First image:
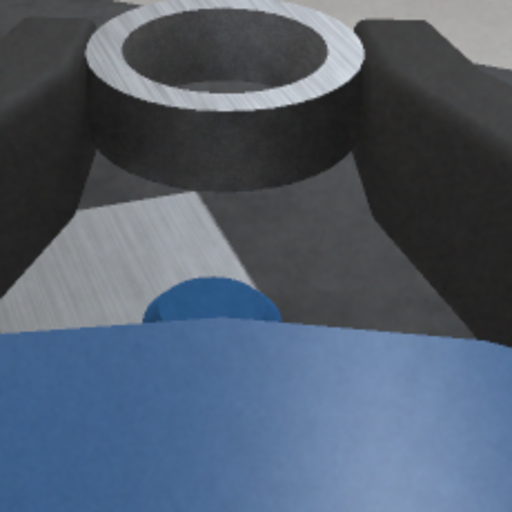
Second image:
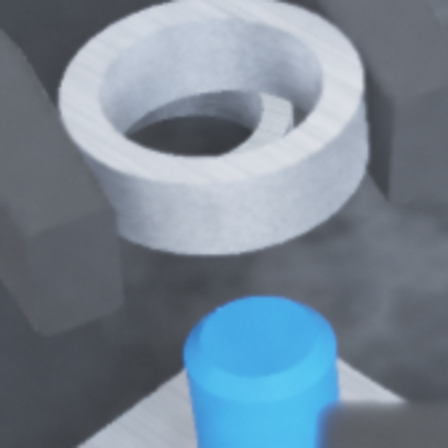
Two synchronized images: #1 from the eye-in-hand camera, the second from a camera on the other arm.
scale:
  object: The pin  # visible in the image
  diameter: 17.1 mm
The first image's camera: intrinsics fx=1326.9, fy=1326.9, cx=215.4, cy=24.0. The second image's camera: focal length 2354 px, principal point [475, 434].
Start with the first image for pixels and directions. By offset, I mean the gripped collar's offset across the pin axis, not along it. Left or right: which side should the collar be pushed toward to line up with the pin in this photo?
left

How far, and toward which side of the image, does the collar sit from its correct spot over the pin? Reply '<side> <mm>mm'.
right 1mm

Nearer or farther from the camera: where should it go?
farther

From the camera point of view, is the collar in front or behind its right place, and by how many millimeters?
In front, 1 mm
